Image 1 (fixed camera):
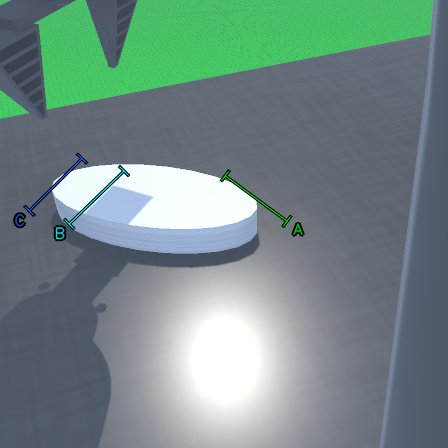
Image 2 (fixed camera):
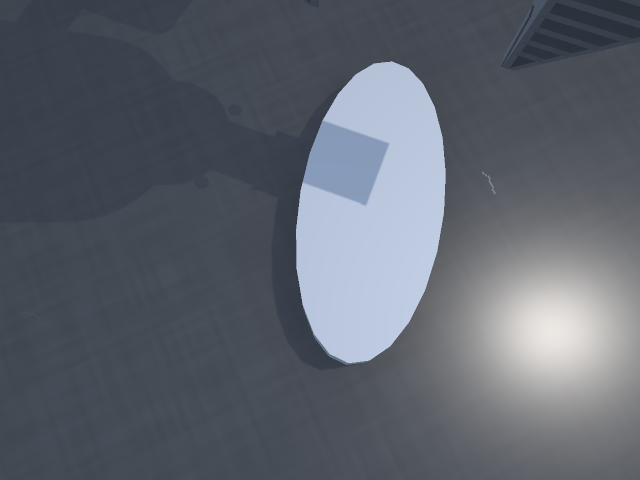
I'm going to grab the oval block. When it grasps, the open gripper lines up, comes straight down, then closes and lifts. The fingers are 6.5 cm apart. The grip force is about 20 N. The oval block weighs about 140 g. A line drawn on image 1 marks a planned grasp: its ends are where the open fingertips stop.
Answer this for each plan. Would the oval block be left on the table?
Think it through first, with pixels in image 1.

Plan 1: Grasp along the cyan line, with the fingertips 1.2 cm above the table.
Open fingertips: [69, 224] and [123, 170]
Way in: clear.
The fingers overlap it by 0.9 cm from their tips.
Width at the pads: 5.5 cm
Once gripped, the pads press on it about 15° from head-on.
Weight: about 140 g
Center of mass: [153, 206], 4.1 cm horizontally from the middle of where it's gripped
The pads can hold that.
Answer: No.
